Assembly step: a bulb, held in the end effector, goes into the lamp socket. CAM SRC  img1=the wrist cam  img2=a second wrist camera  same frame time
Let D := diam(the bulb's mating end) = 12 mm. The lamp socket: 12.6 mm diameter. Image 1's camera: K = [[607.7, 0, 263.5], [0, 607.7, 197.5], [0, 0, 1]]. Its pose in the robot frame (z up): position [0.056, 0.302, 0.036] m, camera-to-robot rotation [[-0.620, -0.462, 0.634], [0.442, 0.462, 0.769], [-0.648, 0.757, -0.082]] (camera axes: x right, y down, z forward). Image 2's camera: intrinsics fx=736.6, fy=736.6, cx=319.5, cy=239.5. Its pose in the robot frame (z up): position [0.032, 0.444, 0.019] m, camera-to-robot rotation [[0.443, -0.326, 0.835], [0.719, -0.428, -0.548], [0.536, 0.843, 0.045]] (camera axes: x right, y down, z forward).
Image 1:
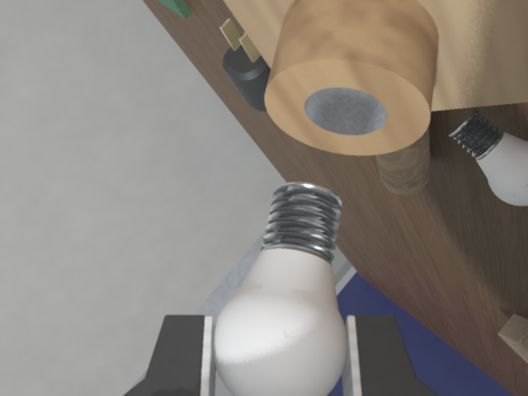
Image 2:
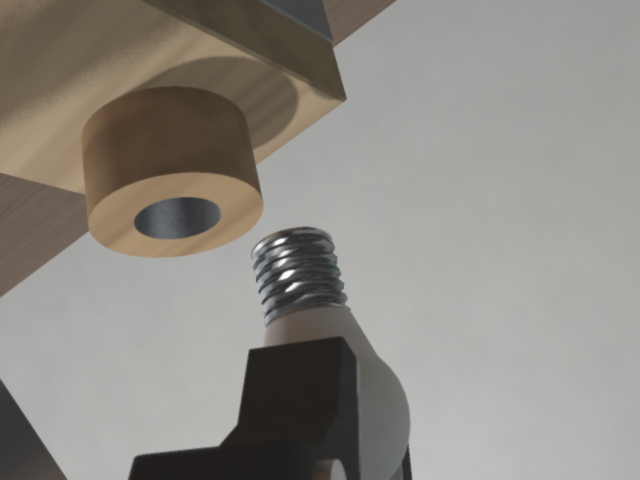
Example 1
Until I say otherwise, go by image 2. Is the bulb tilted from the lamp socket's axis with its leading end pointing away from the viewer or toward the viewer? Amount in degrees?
0°
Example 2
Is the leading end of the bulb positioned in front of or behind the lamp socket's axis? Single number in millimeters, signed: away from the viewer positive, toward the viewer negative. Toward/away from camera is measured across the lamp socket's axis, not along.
-1
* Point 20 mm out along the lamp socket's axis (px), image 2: (197, 350)
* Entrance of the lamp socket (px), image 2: (178, 219)
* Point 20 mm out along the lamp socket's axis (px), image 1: (323, 233)
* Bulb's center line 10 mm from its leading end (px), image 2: (305, 311)
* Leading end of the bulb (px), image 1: (308, 196)
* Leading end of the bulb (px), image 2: (291, 245)
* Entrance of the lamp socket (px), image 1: (345, 112)
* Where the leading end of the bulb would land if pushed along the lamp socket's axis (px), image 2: (281, 196)
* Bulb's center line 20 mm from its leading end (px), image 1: (285, 311)
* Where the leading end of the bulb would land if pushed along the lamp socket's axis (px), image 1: (316, 156)
